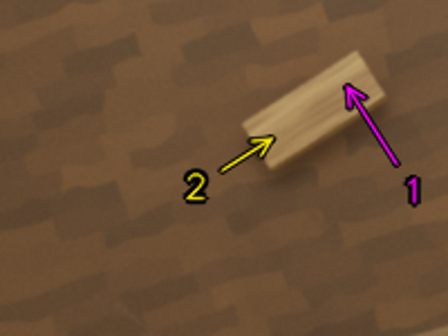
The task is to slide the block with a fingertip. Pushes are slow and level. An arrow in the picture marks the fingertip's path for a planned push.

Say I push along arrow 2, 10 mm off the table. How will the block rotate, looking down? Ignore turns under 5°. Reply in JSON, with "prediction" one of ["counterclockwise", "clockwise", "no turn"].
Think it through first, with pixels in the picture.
The push goes from (221, 170) to (271, 139).
In the picture, it goes mostly right.
The center of mass is at (315, 111).
The push's line passes through the center of mass.
Pushing right, through the center of mass, slides it with almost no turn.
Answer: {"prediction": "no turn"}
